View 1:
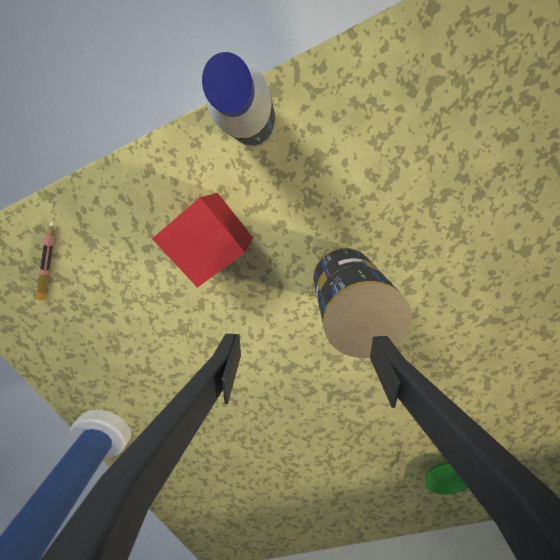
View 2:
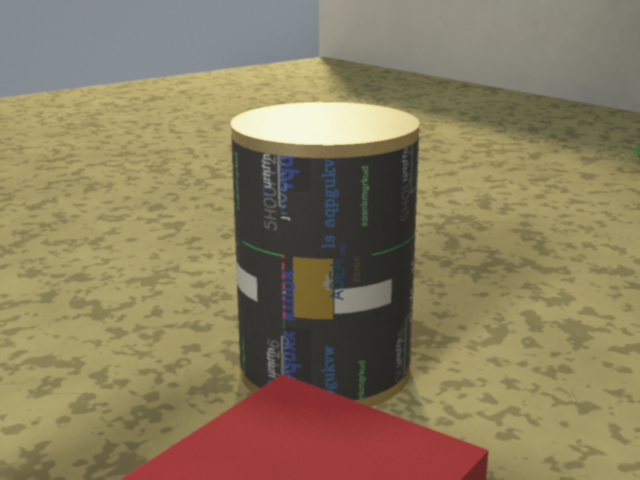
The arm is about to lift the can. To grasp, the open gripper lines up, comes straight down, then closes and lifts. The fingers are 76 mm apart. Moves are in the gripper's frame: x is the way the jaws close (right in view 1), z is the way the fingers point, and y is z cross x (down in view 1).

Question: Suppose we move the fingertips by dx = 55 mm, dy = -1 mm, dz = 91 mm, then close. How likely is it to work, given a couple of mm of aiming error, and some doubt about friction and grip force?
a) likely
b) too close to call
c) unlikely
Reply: b

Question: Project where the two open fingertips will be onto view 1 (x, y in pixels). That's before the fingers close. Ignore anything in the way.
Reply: (319, 284) and (404, 284)

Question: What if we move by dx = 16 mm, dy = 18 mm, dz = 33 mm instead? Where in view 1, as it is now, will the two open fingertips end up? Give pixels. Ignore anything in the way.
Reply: (272, 337) and (377, 339)

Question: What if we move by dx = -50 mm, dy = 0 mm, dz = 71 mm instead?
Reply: (196, 293) and (286, 294)

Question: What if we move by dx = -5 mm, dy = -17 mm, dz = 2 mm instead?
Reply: (230, 318) and (365, 320)

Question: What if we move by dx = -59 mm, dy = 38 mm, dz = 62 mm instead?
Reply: (188, 337) and (275, 338)

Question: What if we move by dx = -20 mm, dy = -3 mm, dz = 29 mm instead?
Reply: (218, 315) and (329, 317)

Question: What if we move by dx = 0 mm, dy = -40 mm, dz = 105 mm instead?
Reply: (257, 237) and (342, 237)

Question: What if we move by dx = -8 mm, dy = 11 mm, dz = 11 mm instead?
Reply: (232, 348) and (351, 350)

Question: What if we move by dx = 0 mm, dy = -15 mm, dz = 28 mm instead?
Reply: (246, 300) and (361, 301)
